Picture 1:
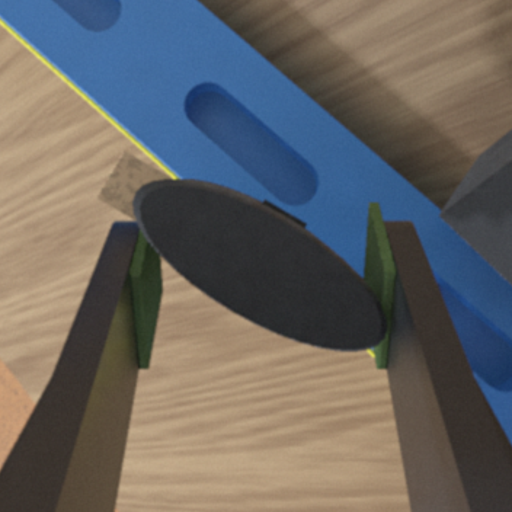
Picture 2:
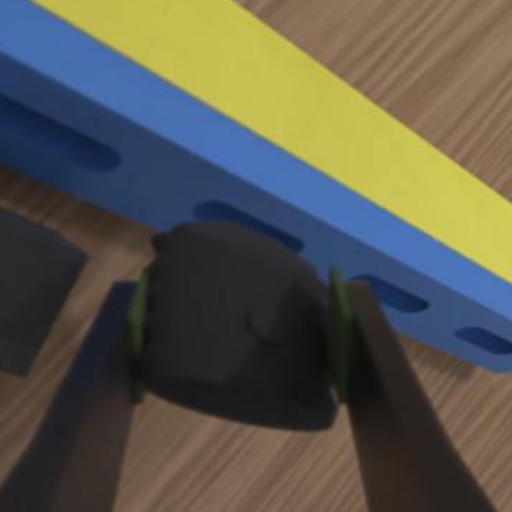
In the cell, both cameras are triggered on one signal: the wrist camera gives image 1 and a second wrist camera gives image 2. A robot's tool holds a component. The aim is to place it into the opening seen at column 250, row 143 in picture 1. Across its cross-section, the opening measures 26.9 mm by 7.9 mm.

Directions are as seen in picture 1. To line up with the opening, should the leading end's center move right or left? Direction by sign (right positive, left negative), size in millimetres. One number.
-1.0

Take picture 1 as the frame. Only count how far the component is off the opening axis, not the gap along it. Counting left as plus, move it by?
1.0 mm

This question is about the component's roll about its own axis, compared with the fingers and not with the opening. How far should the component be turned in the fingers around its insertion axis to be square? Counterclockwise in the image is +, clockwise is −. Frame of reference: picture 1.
30.3°

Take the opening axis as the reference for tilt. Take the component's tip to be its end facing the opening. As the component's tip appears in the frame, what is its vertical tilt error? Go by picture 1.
Tip tilted up

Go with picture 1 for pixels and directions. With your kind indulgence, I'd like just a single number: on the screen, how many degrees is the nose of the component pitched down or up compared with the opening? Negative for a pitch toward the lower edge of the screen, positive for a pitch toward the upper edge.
+6.5°

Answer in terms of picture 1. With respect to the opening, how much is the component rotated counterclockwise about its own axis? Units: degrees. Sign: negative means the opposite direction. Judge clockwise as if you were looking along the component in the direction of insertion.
11.3

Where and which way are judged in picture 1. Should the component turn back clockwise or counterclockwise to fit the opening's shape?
clockwise

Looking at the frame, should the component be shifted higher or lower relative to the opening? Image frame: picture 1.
Higher

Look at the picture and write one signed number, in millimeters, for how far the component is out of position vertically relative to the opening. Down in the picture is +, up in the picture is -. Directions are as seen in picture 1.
+16.8 mm

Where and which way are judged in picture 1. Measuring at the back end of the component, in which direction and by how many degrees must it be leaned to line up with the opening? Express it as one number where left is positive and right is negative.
+1.5°

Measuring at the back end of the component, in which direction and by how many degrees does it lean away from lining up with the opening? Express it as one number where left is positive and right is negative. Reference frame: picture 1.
-1.5°
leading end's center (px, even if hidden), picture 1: [256, 244]
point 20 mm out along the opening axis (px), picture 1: [248, 120]
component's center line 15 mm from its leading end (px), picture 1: [258, 254]
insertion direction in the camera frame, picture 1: [0.00, 0.14, 0.99]
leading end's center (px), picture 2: [246, 235]
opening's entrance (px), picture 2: [250, 230]
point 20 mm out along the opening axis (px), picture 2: [251, 324]
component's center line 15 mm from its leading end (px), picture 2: [244, 313]
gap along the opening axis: 11.4 mm
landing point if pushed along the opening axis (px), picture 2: [246, 179]
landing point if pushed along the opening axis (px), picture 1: [256, 246]

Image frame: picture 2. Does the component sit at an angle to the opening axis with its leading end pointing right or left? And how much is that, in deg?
1.4 deg right
